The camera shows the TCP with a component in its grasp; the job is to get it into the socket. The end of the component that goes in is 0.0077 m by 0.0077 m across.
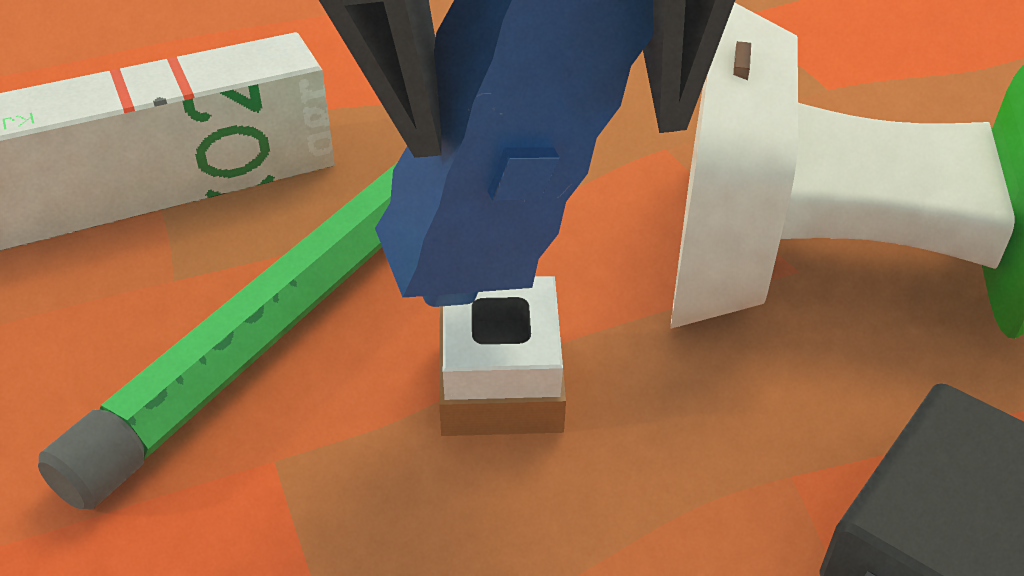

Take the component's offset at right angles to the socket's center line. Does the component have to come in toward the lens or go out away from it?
in

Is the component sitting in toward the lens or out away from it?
out

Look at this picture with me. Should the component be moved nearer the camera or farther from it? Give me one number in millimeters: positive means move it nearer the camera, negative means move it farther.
+0.8 mm

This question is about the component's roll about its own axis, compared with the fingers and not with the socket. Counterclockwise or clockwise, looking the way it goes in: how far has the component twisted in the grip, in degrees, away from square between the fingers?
counterclockwise, 20 degrees

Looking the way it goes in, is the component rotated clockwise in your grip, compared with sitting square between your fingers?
No

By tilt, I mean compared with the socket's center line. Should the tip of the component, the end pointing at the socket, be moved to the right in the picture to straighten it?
Yes

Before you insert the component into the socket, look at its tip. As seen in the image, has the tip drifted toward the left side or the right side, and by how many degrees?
The left side, 18 degrees

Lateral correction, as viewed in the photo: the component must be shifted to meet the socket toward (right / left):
Right

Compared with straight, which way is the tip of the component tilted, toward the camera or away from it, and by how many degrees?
Toward the camera, 5°

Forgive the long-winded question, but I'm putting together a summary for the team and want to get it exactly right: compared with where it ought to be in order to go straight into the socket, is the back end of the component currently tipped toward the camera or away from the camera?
Away

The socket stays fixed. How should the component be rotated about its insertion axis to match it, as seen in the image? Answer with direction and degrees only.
clockwise 19 degrees

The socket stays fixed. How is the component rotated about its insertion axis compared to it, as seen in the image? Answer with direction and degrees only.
counterclockwise 19 degrees

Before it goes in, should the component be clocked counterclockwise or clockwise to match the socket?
clockwise
